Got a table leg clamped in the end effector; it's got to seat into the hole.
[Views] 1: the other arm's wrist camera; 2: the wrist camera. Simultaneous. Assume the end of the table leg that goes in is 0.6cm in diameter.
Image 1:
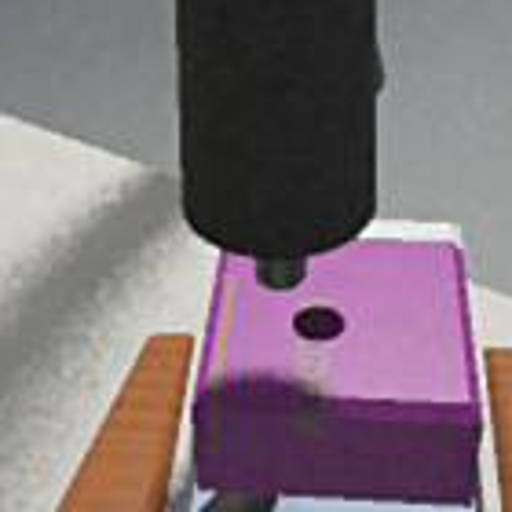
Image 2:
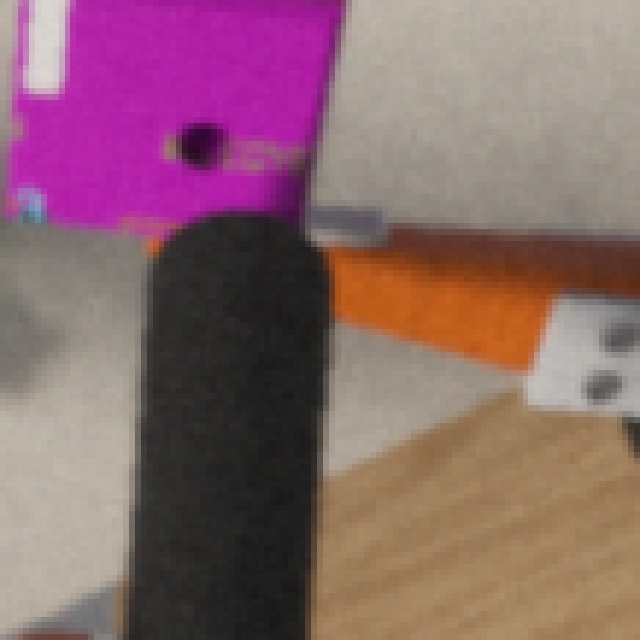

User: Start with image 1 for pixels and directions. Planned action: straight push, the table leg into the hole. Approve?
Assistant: Not yet. Move the table leg 4.5 mm right and 5.3 mm to the far side. Then guide it straight in.
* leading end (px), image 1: (280, 276)
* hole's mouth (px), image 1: (318, 323)
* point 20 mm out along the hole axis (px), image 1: (321, 189)
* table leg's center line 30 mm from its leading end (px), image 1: (275, 27)
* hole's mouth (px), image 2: (203, 147)
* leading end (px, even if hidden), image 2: (243, 238)
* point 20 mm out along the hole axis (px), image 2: (196, 240)
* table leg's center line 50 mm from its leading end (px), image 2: (222, 542)
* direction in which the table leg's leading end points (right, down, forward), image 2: [0.13, -0.64, 0.76]
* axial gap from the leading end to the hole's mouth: 11.9 mm
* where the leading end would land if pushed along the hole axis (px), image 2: (245, 183)
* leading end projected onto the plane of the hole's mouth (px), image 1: (281, 353)
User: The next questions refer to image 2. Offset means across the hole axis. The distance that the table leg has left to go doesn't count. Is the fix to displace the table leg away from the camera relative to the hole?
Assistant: No
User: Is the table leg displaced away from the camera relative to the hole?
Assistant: Yes
